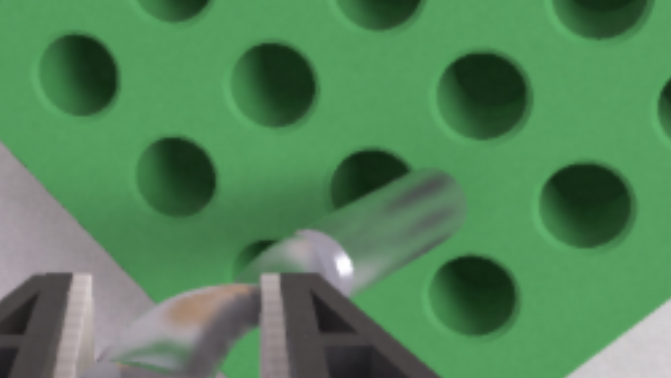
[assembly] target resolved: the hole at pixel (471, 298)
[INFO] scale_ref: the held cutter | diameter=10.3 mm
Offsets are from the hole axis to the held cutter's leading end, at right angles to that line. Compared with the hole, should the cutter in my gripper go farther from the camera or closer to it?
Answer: It should go farther from the camera.
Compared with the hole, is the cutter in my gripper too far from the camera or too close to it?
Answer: It's too close to the camera.
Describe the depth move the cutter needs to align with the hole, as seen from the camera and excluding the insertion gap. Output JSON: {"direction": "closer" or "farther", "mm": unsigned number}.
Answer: {"direction": "farther", "mm": 12.6}
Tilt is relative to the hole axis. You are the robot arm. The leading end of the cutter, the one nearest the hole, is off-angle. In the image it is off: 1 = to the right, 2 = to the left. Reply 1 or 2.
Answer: 1
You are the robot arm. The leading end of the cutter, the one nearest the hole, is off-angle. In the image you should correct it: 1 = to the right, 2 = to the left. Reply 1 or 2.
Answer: 2
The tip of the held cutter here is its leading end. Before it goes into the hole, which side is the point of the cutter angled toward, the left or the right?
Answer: It's angled toward the right.
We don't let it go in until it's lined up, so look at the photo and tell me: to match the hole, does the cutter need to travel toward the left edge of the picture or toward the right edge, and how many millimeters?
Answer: Toward the right edge, 9.2 mm
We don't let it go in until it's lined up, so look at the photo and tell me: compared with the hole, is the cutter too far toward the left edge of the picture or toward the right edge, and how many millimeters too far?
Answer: Toward the left edge, 9.2 mm
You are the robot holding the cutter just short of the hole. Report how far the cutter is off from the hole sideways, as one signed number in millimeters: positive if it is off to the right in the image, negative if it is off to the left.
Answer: -9.2 mm
